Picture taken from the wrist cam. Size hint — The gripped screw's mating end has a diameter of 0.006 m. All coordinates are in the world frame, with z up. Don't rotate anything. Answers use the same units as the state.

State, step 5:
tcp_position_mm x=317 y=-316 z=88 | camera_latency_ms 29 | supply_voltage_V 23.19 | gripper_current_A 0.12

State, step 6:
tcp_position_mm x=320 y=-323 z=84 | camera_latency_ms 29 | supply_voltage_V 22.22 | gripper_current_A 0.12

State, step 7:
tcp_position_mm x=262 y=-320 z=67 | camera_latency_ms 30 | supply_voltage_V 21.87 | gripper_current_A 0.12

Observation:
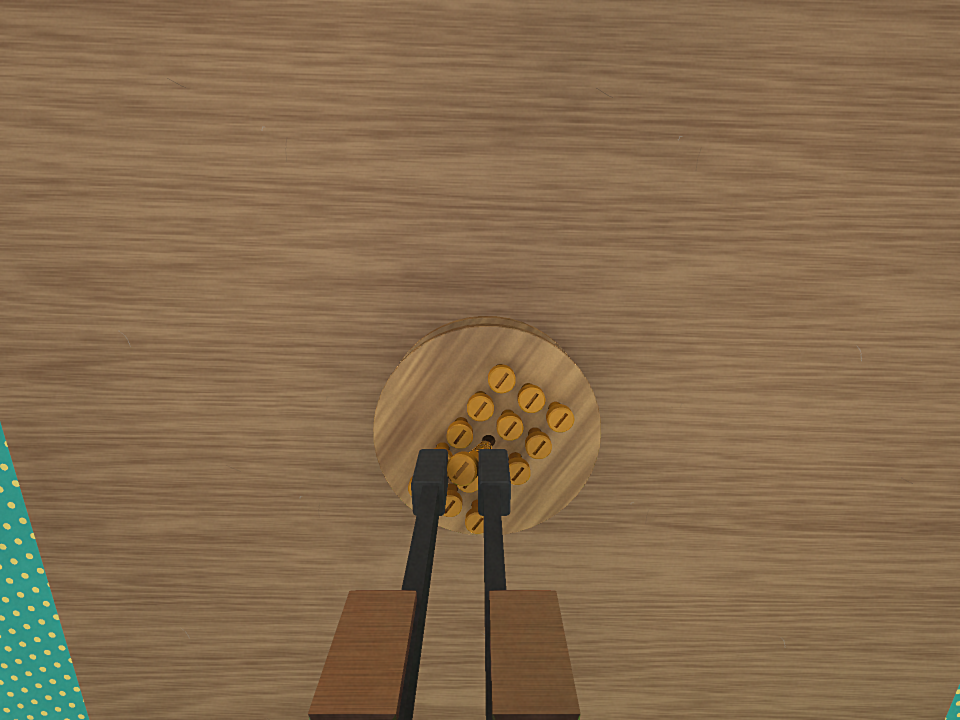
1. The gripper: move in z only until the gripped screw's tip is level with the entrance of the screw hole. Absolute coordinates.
x=262 y=-320 z=56
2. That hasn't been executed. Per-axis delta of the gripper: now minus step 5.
x=-55 y=-4 z=-21
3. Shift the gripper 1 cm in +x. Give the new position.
x=272 y=-320 z=67
